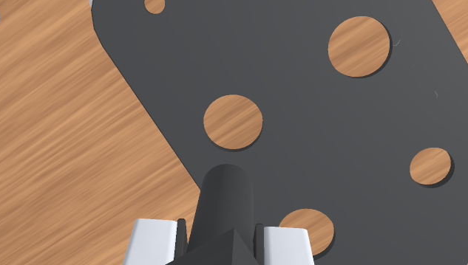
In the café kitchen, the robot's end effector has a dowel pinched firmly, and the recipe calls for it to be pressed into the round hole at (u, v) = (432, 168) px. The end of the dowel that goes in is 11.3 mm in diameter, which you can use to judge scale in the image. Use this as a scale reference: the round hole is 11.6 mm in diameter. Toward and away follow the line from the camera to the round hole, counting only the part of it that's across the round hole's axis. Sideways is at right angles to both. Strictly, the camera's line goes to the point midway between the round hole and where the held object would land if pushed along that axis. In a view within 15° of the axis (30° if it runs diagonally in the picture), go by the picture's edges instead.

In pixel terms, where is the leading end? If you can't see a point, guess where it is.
x=227, y=185
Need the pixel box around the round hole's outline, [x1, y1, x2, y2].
[409, 147, 454, 188]
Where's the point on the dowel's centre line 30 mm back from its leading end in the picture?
x=219, y=257
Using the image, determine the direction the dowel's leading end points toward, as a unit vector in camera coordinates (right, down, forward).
[0.12, -0.21, 0.97]
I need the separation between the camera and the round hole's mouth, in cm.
15.4 cm
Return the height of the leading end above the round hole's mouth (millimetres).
26.3 mm
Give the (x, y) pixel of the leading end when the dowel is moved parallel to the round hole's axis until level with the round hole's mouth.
x=228, y=147
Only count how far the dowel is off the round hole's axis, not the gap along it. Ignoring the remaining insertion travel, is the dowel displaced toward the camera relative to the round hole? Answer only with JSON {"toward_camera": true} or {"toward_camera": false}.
{"toward_camera": true}
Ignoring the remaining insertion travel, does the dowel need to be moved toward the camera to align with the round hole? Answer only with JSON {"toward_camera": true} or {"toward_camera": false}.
{"toward_camera": false}
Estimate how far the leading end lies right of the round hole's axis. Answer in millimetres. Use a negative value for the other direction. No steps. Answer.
-45.4
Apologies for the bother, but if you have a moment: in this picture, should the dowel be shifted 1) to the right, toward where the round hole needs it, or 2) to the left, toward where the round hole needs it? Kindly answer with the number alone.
1
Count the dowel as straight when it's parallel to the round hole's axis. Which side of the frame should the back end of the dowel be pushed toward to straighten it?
Right
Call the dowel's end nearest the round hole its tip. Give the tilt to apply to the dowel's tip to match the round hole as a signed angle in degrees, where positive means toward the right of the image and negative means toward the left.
-1.8°
